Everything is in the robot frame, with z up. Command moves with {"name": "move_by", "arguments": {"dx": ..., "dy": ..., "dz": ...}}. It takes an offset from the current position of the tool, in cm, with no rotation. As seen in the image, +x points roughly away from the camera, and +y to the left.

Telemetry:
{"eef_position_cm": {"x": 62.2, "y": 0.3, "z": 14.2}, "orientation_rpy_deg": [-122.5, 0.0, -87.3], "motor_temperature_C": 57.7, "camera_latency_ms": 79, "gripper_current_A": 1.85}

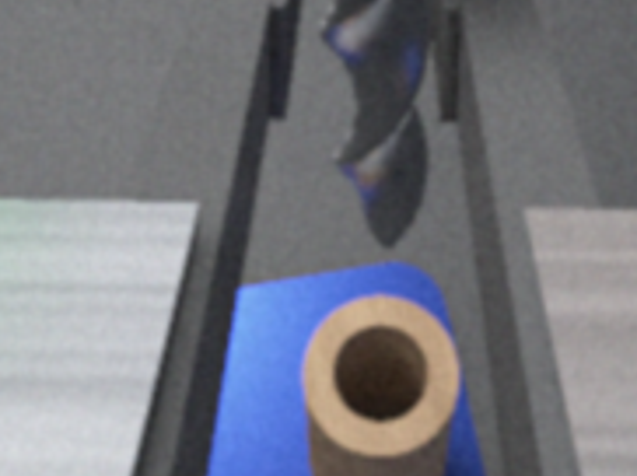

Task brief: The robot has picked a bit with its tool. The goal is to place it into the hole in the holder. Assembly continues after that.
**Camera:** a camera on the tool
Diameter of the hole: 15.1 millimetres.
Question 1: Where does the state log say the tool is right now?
{"x": 62.2, "y": 0.3, "z": 14.2}
